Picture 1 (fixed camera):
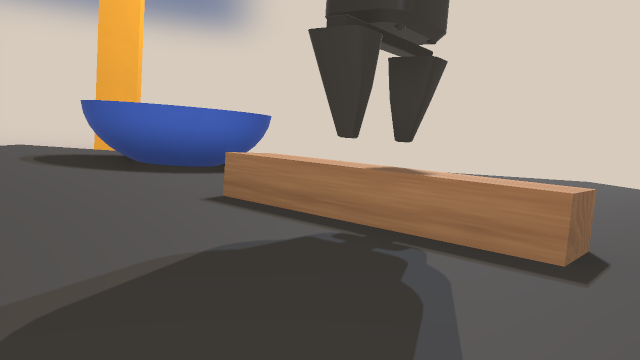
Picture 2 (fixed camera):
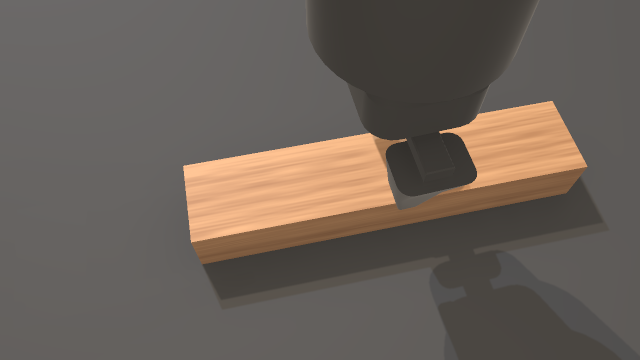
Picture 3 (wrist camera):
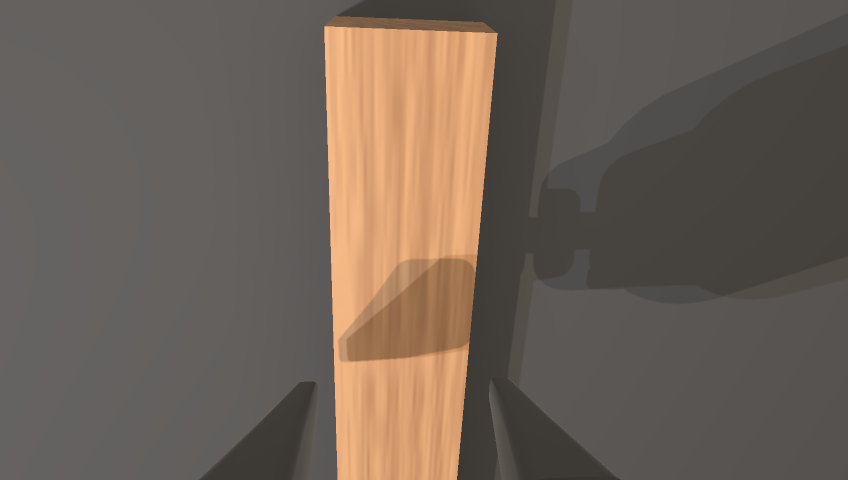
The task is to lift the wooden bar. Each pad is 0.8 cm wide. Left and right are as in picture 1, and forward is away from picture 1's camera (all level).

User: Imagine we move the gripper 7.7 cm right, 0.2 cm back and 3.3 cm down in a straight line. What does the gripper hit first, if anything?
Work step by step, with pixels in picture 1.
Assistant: Path of the gripper's tip: [377, 140] to [524, 216]
Height above the table: 4.0 cm to 0.7 cm
After 3.5 cm, a finger hits the wooden bar at [412, 172].
Answer: The wooden bar
